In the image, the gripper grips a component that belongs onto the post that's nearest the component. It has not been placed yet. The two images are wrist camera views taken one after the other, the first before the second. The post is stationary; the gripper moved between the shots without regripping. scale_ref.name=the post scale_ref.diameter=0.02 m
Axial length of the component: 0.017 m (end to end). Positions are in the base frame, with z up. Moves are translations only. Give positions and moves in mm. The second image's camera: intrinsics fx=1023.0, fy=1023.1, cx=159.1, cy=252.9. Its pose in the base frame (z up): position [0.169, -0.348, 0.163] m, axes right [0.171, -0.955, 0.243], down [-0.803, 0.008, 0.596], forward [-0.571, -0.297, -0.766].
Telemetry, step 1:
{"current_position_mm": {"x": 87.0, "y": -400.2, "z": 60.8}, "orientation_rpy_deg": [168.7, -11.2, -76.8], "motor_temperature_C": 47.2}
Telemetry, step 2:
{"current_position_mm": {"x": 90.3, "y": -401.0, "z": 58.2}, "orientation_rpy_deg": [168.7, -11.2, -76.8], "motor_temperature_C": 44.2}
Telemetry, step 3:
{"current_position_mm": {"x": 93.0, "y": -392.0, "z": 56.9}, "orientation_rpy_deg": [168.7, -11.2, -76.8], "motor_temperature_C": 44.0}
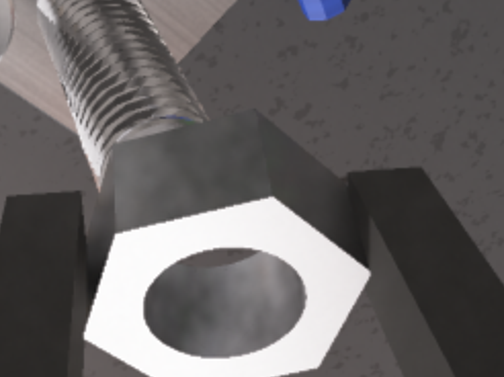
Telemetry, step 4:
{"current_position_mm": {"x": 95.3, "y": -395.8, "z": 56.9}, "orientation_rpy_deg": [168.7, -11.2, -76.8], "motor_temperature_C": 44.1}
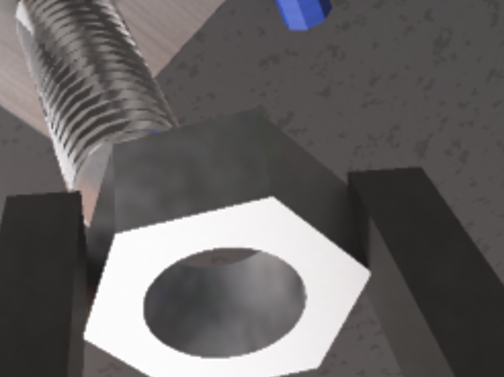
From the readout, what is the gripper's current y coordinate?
-395.8
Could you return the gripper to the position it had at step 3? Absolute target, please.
{"x": 93.0, "y": -392.0, "z": 56.9}
